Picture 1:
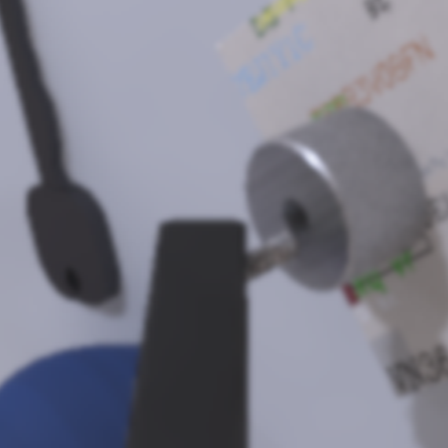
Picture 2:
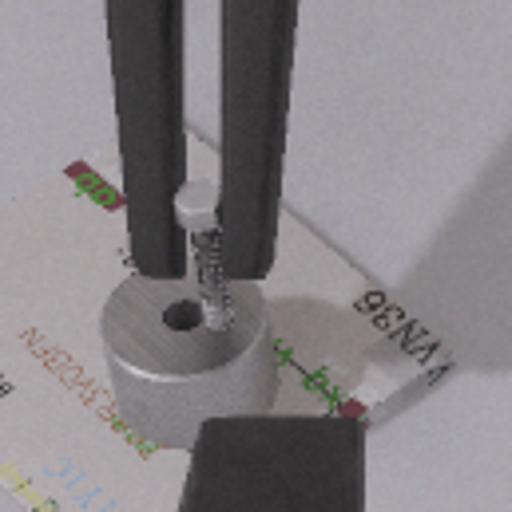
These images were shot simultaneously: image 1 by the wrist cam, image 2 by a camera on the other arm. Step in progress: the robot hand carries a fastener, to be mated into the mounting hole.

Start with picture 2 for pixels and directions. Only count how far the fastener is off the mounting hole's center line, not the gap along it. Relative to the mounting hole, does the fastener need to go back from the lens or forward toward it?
Back from the lens, 1.7 mm.

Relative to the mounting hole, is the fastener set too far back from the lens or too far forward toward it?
Too far forward toward the lens, 1.7 mm.

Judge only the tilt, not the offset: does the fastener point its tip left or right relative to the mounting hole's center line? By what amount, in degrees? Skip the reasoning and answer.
right, 0.2°
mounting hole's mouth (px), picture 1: x=295, y=217
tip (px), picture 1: x=289, y=245
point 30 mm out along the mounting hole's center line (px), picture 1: x=65, y=327
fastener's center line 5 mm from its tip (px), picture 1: x=255, y=263
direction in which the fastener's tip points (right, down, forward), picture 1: [0.72, -0.34, 0.61]
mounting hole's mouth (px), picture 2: x=183, y=315
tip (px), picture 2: x=220, y=320
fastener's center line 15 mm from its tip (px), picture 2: x=200, y=211
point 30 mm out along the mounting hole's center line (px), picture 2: x=142, y=100
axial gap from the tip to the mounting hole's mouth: 0.2 mm
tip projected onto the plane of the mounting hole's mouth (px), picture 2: x=220, y=321
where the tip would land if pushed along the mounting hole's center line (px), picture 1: x=290, y=245

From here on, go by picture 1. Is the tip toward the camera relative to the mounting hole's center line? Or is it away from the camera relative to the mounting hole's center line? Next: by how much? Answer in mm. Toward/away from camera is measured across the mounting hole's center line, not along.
away, 3.2 mm
